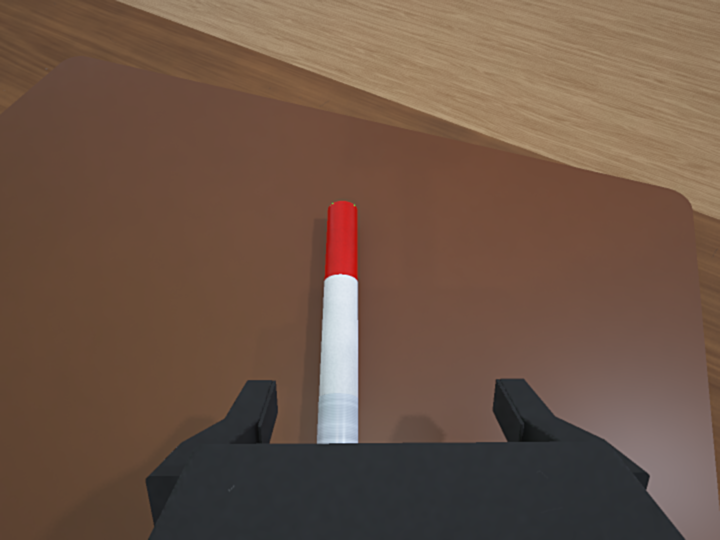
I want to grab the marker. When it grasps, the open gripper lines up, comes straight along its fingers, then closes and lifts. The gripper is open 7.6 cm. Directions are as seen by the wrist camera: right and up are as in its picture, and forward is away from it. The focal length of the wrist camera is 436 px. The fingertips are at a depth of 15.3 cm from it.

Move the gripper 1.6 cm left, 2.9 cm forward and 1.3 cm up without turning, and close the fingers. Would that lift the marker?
No

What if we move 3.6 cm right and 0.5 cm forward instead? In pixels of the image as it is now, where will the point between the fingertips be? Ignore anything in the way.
[484, 391]
